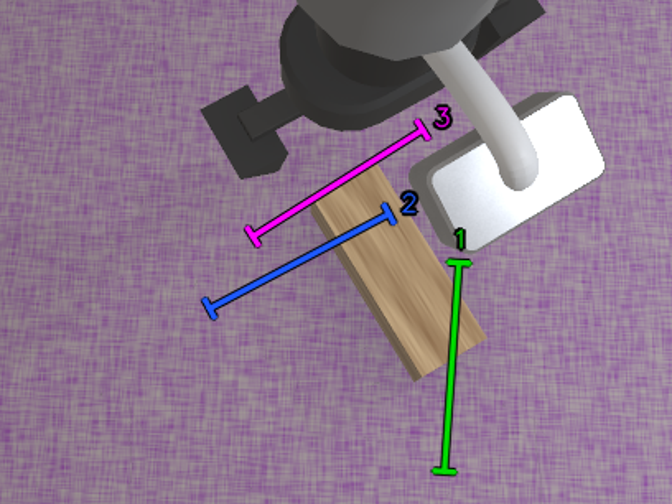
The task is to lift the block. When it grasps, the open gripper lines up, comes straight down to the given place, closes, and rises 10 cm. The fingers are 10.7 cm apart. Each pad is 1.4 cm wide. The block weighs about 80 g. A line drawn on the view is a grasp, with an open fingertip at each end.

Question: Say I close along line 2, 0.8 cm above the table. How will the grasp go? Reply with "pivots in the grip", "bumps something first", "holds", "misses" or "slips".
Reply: bumps something first
